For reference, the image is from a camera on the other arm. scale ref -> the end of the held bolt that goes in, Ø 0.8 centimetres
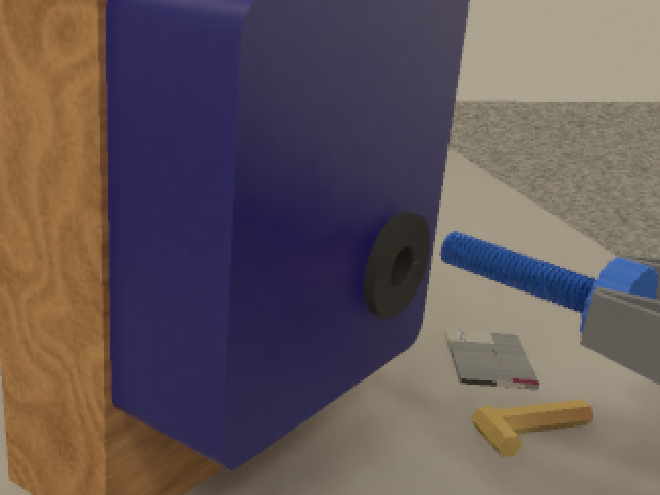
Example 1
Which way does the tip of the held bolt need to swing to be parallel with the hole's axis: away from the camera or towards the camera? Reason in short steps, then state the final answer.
If it were straight, the held bolt would be seen about 68° from end-on
It's seen about 61° from end-on
Its back end leans 68 - 61 = 7° towards the camera, so its tip points away from the camera
Answer: Towards
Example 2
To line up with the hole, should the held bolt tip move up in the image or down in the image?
Down
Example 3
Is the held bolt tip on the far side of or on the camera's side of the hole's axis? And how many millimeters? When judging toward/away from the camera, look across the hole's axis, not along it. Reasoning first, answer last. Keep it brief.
Tip at (449, 246), hole at (403, 267)
Gap along the axis ≈ 3.6 mm
Pushed straight in, it lands at (436, 242)
Its miss has a component of 23.4 px away from the camera
Scale that way ≈ 1.8 px/mm
Offset = 23.4 / 1.8 = 13.0 mm
Answer: 13.0 mm to the far side
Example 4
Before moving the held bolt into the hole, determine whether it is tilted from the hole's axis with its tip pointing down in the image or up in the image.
Up
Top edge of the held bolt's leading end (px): (455, 231)
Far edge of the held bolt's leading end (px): (457, 249)
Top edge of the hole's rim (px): (410, 247)
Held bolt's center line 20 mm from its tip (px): (527, 274)
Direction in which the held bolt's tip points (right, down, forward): [-0.70, -0.31, 0.64]
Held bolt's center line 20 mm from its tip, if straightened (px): (532, 271)
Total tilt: 7°
